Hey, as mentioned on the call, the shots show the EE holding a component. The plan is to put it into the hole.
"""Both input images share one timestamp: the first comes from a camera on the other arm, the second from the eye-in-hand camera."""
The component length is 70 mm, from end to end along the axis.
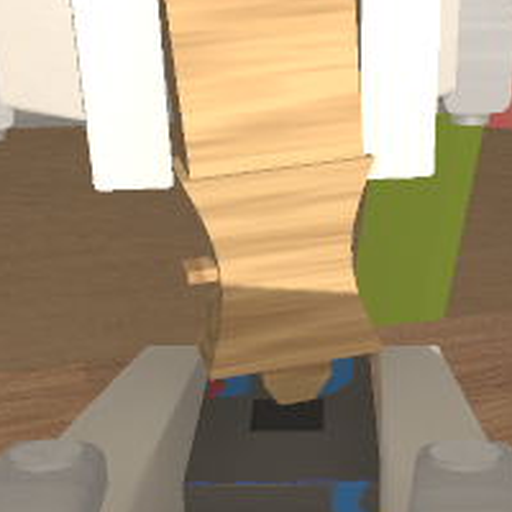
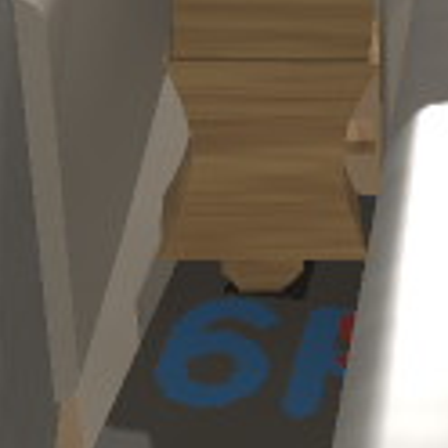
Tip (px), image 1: [293, 394]
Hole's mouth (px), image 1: [287, 414]
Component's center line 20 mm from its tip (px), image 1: [271, 181]
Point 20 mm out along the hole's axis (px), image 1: [280, 198]
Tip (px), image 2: [260, 278]
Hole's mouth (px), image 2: [272, 271]
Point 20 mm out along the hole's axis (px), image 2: [265, 53]
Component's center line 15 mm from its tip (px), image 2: [266, 115]
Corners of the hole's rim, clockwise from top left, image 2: [241, 244], [319, 251], [304, 300], [223, 292]
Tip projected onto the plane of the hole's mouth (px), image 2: [260, 287]
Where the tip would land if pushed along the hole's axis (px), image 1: [293, 403]
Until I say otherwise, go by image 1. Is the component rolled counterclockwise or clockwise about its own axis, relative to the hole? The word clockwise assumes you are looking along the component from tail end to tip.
Counterclockwise
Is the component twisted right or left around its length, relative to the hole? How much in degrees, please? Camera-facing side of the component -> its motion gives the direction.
14.0 degrees right
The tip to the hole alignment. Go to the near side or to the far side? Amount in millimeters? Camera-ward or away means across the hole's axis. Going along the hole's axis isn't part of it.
2.2 mm to the near side
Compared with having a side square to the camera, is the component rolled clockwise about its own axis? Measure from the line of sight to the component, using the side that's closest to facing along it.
No
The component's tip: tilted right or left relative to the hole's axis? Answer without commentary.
Right
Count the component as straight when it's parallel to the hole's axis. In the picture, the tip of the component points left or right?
right
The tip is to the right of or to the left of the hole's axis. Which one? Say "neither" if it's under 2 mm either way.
neither
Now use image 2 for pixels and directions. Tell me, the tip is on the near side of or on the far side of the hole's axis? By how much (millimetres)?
2.1 mm to the near side
